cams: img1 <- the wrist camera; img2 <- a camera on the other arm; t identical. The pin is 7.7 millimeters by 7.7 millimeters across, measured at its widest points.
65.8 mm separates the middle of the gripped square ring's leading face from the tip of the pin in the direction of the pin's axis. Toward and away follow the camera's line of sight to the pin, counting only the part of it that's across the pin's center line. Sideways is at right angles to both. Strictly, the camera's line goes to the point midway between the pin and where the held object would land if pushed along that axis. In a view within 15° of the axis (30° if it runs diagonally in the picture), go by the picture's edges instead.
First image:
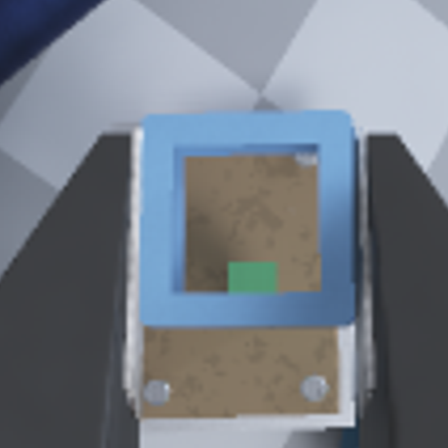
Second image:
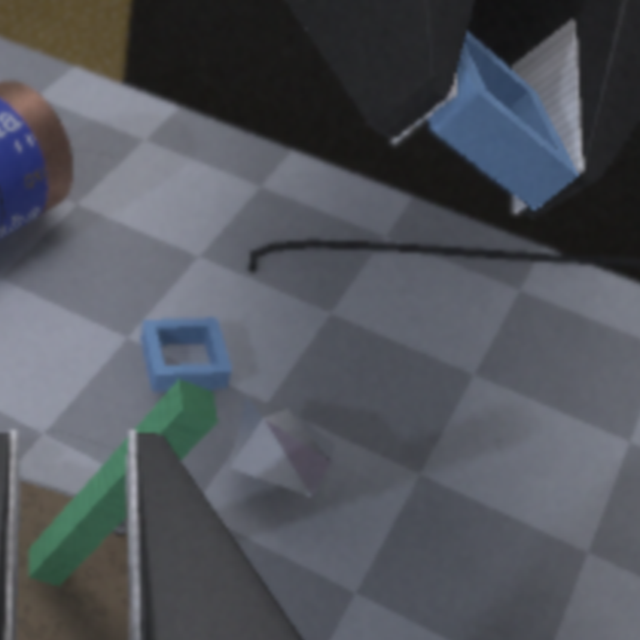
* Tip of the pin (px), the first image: [252, 286]
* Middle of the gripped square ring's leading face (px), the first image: [253, 224]
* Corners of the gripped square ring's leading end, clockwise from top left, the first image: [153, 126], [354, 121], [356, 327], [152, 327]
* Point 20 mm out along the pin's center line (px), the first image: [253, 279]
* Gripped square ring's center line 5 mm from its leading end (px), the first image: [247, 220]
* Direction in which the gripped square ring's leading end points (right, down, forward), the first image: [0.12, 0.12, 0.99]
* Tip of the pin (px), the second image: [198, 400]
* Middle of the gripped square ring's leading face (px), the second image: [466, 128]
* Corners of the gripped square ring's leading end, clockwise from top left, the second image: [399, 45], [496, 126], [536, 213], [431, 131]
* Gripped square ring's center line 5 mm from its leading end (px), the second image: [496, 101]
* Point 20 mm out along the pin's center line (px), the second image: [264, 328]
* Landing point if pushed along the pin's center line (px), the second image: [200, 413]
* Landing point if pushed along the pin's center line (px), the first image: [252, 266]
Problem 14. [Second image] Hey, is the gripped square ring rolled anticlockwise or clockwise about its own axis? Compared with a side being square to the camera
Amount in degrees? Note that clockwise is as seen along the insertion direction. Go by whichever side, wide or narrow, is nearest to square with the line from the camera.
Anticlockwise, 35 degrees
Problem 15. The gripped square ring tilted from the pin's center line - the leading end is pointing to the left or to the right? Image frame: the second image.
Left
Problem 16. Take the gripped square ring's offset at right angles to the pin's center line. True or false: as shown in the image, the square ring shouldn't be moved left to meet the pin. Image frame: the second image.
False
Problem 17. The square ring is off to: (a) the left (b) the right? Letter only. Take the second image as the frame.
b
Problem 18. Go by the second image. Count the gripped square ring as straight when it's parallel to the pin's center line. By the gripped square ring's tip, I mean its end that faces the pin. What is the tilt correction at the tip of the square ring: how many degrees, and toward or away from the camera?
4° away from the camera
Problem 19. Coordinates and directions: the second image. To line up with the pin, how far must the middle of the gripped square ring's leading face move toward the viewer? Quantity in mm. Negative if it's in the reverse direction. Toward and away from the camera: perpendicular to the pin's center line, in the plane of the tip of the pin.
-2.6
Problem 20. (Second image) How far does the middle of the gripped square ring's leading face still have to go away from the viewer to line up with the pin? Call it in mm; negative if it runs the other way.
2.6
